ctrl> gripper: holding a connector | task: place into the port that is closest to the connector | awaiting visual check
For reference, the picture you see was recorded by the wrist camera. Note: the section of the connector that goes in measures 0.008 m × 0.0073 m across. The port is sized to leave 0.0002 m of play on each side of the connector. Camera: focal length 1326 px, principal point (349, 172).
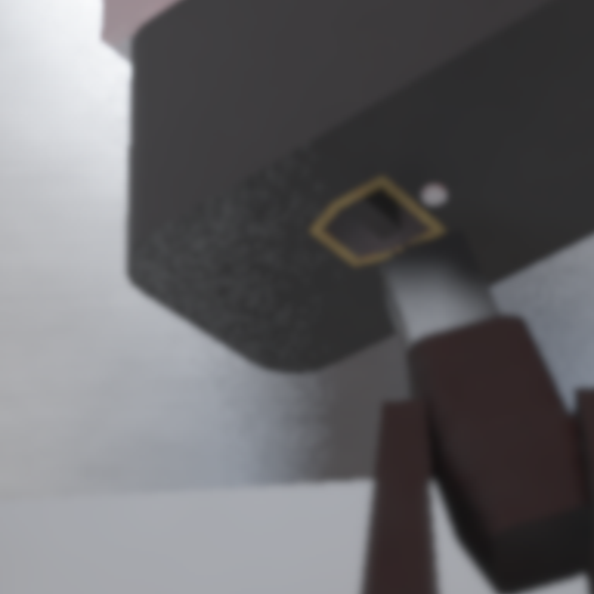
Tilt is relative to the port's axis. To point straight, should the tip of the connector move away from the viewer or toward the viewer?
toward
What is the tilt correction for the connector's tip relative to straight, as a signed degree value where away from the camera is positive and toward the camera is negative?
-6°
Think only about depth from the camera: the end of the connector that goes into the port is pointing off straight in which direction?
Away from the camera
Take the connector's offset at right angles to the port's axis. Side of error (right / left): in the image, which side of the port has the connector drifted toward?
Right
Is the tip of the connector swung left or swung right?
It's swung left.
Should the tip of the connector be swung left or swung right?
It should be swung right.
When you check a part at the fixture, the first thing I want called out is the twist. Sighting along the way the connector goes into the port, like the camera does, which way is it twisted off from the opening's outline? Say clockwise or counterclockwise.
clockwise
